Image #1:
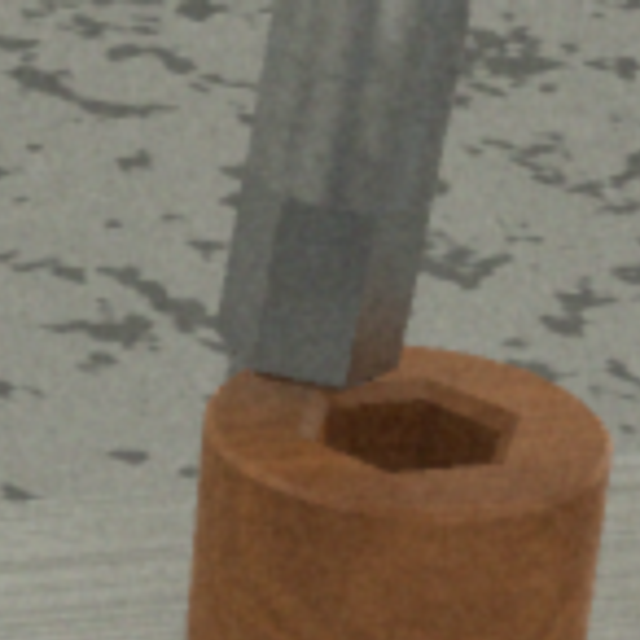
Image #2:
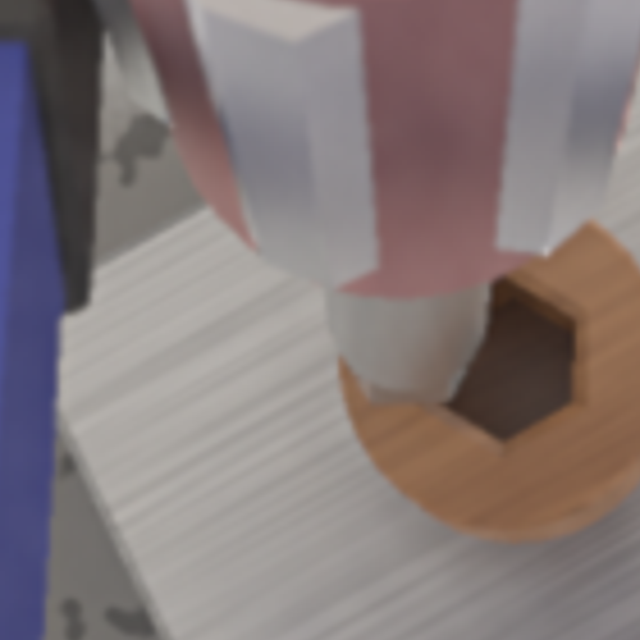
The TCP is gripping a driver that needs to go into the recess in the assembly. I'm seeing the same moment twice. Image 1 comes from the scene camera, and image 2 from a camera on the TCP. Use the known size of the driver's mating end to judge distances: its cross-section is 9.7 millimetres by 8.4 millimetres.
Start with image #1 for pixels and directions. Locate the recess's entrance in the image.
x=409, y=424
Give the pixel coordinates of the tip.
x=304, y=360
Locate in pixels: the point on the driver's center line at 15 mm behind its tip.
x=358, y=80
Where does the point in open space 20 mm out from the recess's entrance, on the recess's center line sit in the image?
x=450, y=49
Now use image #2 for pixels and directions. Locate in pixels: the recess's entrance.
x=502, y=357
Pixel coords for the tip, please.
x=407, y=337
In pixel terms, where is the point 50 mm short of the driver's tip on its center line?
x=401, y=169
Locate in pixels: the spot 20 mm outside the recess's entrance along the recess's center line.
x=480, y=317
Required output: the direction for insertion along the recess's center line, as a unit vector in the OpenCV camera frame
[0.13, 0.35, 0.93]
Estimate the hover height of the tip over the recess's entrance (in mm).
2 mm
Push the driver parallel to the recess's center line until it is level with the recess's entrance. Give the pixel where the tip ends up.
x=411, y=341
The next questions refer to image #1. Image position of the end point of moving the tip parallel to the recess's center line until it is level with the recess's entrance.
x=300, y=401
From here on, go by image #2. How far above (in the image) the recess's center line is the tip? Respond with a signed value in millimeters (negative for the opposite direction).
1
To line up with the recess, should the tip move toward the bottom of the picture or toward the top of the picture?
down
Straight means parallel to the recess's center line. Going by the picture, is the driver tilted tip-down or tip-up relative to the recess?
tip-down
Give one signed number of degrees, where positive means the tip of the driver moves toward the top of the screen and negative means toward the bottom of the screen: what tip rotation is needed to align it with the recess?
2.5
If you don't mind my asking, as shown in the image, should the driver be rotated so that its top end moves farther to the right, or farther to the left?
Its top end should move 4.9° farther to the left.
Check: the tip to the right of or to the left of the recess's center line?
left
